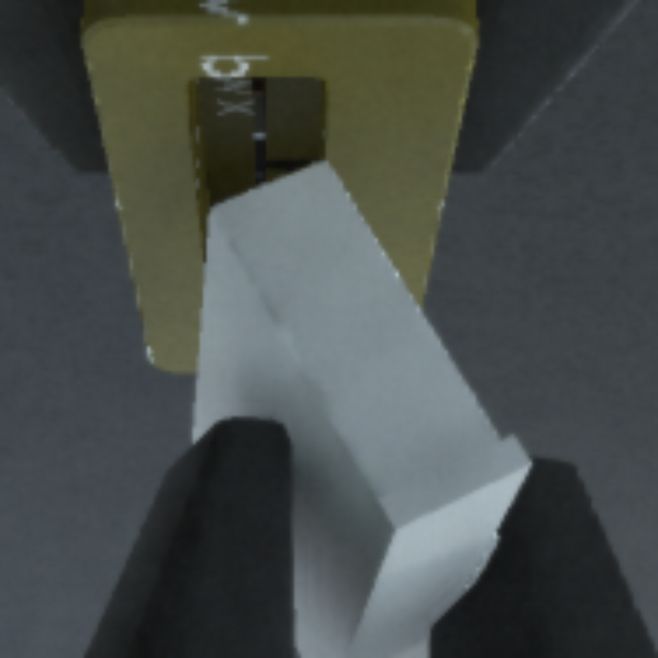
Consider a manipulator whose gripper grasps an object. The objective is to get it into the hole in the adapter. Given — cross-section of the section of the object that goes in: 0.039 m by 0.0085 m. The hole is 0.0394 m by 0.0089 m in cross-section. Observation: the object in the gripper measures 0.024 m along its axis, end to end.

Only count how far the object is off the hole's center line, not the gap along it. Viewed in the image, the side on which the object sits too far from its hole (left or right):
Left

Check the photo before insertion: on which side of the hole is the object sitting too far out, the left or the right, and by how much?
The left, 0.7 mm

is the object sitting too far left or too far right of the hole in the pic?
too far left

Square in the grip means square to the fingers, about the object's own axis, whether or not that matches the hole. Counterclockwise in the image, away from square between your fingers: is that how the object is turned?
Yes

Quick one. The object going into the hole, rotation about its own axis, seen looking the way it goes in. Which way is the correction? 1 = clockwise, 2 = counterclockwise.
2

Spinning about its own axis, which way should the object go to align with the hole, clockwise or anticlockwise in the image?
It should go anticlockwise.

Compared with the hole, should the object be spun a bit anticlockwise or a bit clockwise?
anticlockwise

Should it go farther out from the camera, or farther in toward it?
Farther in toward the camera, 3.1 mm.

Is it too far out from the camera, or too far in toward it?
Too far out from the camera, 3.1 mm.

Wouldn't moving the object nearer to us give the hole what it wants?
Yes

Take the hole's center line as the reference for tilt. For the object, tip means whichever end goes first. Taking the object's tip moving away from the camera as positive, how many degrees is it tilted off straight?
5°

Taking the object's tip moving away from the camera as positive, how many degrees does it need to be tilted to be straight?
-5°

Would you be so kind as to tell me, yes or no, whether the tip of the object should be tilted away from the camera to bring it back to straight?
No

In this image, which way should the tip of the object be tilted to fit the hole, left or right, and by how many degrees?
Right, 28 degrees
